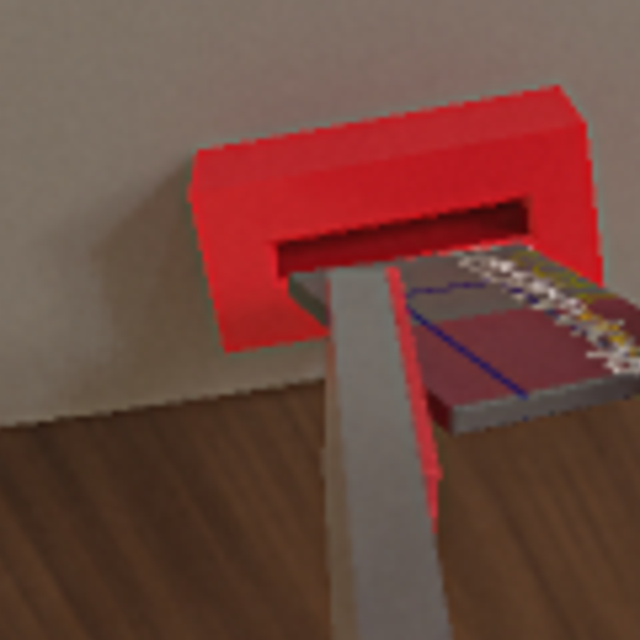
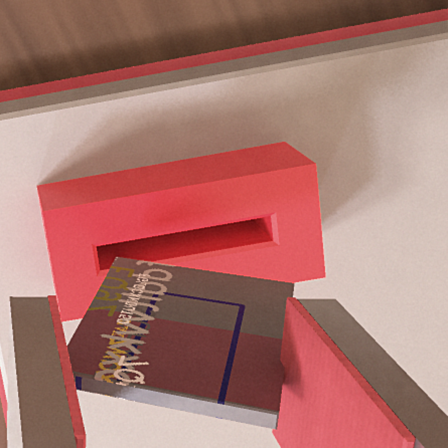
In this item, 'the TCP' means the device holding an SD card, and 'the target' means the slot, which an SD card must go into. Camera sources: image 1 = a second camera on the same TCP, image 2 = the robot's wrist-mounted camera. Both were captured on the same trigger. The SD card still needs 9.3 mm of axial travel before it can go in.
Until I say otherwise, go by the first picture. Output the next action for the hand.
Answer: Tilt the SD card's rear end 21° left, pivoting on its leading end. Turn it 11° counterclockwise, as seen from its rear end. Move the SD card 1.2 mm farther from the camera. Then slide it straight in.

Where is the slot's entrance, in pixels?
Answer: (402, 242)

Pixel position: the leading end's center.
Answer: (407, 268)

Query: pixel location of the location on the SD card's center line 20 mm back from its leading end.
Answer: (515, 340)

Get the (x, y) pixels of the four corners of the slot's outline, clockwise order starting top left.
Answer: (271, 246), (526, 200), (531, 237), (278, 282)

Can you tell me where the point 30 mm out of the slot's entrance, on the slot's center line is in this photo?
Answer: (433, 381)

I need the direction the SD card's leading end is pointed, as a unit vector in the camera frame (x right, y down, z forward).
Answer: [-0.35, -0.19, 0.92]

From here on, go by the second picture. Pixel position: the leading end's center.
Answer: (202, 275)

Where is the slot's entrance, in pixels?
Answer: (185, 244)

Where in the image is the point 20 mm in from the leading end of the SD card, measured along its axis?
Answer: (178, 345)

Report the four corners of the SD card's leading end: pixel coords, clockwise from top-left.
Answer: (116, 256), (294, 282), (292, 296), (115, 269)

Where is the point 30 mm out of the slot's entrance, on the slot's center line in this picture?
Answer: (242, 332)

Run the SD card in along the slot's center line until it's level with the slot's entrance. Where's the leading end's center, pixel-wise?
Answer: (187, 252)

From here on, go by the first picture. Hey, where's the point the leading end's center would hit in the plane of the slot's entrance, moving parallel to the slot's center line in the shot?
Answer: (399, 231)

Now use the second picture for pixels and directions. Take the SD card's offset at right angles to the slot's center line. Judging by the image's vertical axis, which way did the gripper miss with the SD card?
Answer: Down
